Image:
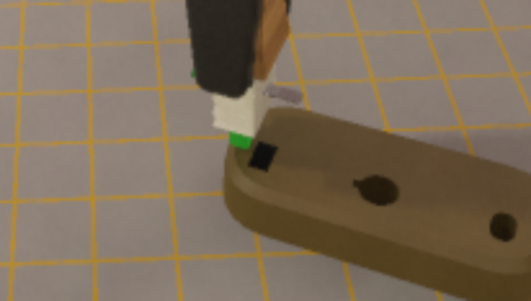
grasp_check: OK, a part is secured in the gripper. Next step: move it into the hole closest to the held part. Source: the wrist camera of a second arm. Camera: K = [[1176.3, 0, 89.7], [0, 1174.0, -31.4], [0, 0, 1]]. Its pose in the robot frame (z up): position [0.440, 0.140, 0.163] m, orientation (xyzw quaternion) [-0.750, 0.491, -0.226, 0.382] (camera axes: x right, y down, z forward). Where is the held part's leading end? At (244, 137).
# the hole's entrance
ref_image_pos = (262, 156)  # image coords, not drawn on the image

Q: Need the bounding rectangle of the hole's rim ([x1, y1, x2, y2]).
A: [246, 141, 278, 172]

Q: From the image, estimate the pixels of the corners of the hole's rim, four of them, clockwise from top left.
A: (258, 141), (278, 146), (267, 172), (246, 166)

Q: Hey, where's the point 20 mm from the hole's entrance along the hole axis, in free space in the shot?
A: (269, 72)

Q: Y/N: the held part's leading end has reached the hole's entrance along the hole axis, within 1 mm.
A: yes

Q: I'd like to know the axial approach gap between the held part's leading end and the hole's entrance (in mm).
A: 0.5

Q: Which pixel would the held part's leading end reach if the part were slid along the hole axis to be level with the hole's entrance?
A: (244, 139)

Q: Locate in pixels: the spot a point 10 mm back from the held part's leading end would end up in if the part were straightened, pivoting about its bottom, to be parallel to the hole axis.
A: (247, 96)

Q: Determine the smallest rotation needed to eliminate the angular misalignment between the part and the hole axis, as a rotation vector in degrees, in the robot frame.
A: [1, 4, 0]

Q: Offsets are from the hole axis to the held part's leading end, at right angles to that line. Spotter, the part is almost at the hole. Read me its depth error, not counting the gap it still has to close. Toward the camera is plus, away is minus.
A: -3.6 mm

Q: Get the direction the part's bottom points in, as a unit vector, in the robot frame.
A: [0.07, -0.02, -1.00]

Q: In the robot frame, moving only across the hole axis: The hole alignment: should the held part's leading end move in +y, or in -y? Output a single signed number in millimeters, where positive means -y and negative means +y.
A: +4.3

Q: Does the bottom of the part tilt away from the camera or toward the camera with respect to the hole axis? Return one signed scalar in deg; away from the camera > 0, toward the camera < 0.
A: +3

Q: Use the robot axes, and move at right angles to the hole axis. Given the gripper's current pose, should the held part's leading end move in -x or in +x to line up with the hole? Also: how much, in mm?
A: 2.6 mm -x

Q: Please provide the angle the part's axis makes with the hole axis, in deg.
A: 4
